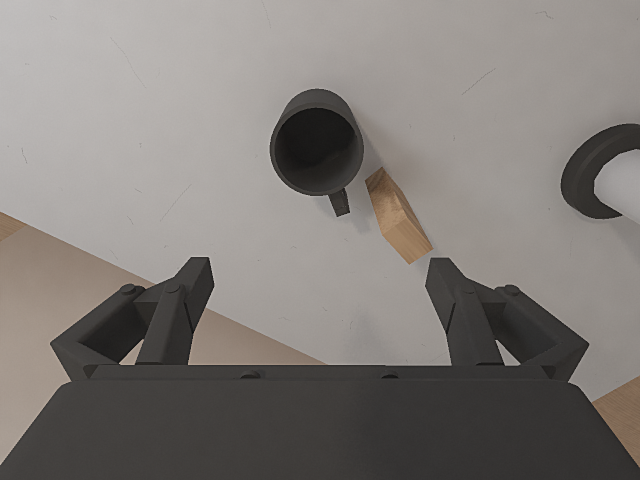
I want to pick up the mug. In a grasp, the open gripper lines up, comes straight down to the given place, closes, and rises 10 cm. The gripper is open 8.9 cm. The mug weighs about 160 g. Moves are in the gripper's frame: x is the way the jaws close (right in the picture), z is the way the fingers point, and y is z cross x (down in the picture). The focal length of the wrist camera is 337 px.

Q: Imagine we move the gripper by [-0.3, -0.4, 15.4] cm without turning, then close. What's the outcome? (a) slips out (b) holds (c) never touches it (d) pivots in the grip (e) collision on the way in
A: b

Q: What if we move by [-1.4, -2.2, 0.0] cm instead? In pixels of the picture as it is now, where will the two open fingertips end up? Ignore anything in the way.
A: [164, 225] and [399, 226]

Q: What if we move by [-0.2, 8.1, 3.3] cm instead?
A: [244, 345] and [388, 346]

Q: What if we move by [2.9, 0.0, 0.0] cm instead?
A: [282, 272] and [498, 272]

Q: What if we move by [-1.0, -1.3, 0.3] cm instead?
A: [183, 240] and [405, 240]

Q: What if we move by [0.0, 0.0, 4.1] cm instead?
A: [233, 225] and [405, 225]

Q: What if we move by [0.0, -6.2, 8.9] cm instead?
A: [238, 82] and [401, 83]

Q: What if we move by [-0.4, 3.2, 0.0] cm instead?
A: [214, 328] and [407, 329]
